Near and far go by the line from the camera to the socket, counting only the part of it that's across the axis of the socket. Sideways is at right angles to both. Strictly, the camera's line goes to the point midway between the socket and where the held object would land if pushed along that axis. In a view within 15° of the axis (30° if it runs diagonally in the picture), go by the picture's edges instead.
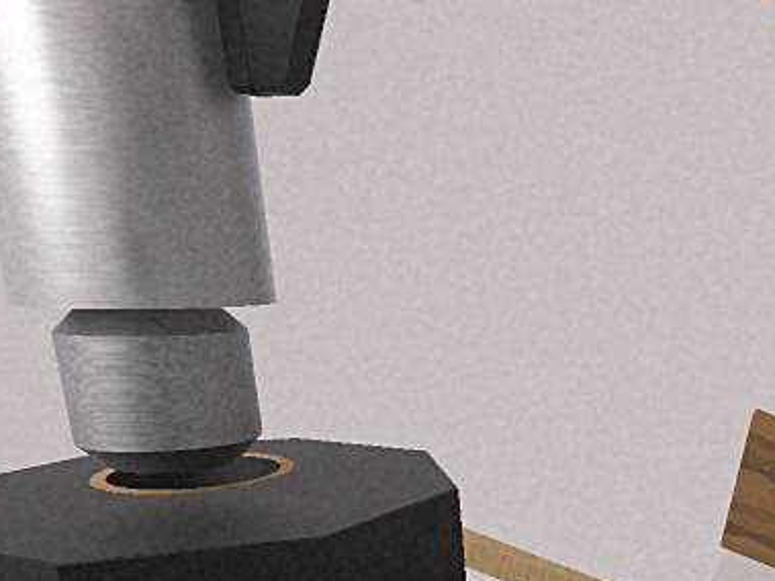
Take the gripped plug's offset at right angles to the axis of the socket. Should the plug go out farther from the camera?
Yes
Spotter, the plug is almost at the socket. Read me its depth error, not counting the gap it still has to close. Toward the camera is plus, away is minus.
+9.9 mm
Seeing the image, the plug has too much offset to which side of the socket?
The left
